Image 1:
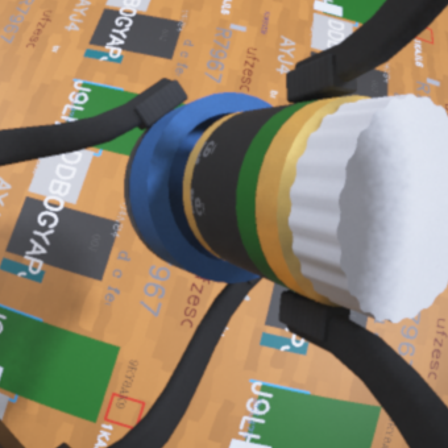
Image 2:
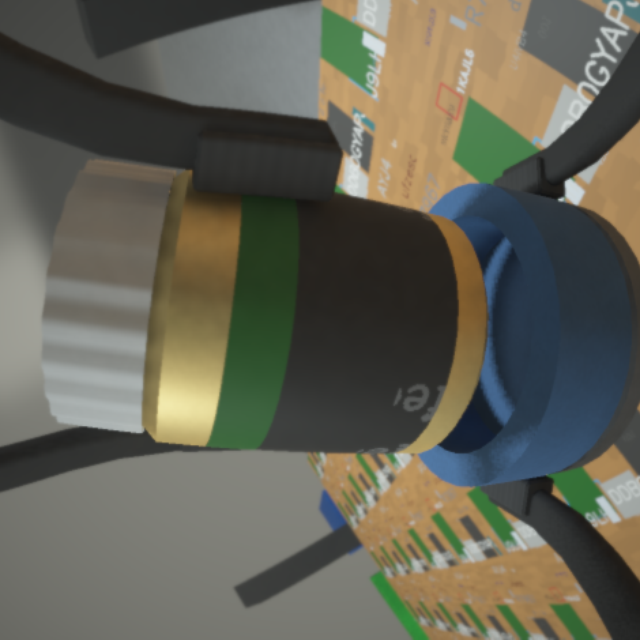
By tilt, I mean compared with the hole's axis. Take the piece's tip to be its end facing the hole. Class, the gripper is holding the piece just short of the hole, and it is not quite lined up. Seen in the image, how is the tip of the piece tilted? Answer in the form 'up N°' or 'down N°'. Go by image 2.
down 4°
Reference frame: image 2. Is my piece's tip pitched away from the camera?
Yes.
